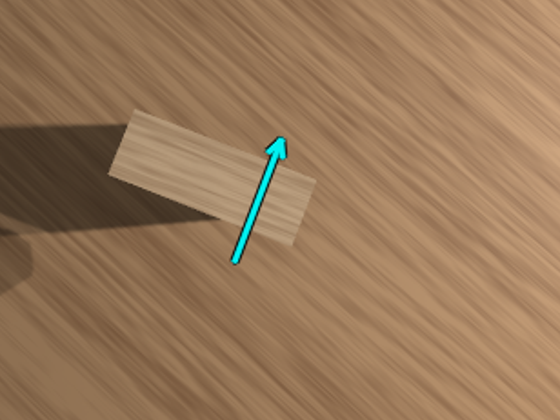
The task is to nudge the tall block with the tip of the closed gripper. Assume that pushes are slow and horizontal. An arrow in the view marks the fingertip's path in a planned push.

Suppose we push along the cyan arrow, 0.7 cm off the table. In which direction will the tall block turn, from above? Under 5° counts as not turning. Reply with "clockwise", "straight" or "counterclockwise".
counterclockwise
